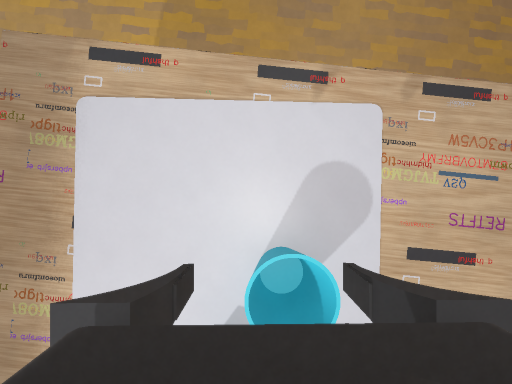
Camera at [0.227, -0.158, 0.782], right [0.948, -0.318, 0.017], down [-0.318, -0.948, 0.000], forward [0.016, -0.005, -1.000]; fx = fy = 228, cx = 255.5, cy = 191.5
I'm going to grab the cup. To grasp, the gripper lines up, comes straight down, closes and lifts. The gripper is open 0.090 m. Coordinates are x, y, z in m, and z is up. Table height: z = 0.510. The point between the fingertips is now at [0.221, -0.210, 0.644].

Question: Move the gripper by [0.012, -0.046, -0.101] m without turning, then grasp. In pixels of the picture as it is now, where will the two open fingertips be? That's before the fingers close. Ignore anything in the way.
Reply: [243, 279] and [329, 278]

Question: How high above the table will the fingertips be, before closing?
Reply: 0.034 m

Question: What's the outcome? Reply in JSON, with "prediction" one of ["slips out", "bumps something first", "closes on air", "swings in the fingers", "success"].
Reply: {"prediction": "success"}
